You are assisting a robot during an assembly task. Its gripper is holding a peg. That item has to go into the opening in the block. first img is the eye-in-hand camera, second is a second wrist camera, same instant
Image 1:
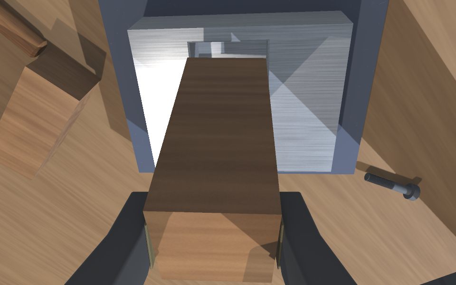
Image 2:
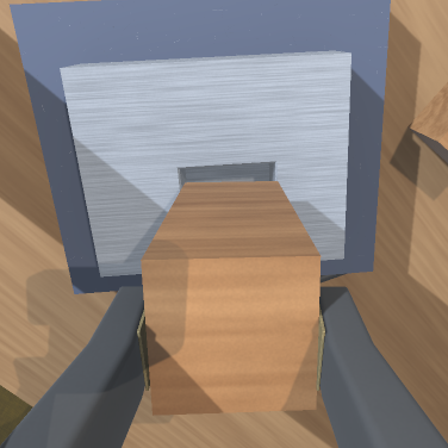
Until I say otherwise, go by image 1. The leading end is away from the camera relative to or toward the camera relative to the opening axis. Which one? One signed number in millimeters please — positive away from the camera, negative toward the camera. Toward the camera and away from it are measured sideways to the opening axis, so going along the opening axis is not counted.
-0.4
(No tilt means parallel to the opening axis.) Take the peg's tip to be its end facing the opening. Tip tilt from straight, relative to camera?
7° toward the camera.
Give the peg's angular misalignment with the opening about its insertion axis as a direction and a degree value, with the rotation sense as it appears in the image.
clockwise 2 deg
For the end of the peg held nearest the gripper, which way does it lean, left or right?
right
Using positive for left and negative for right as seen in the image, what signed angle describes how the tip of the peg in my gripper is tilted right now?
3°
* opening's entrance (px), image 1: (229, 79)
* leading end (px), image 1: (226, 91)
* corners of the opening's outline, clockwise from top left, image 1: (188, 43), (267, 41), (266, 112), (196, 112)
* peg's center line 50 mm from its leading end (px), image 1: (222, 150)
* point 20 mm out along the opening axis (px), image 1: (227, 93)
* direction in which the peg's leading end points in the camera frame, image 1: [0.04, -0.65, 0.76]
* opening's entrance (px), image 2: (230, 211)
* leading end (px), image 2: (232, 226)
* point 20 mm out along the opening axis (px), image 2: (231, 226)
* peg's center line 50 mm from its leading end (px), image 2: (232, 265)
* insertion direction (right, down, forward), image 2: [-0.07, -0.37, 0.93]
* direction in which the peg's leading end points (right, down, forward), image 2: [-0.04, -0.25, 0.97]
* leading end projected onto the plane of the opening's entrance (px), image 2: (231, 211)
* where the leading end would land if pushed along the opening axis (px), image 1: (229, 78)
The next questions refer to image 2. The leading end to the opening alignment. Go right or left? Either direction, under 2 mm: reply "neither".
neither
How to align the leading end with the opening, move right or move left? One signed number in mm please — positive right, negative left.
-0.3
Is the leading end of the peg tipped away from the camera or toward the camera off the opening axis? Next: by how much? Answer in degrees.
away, 8°
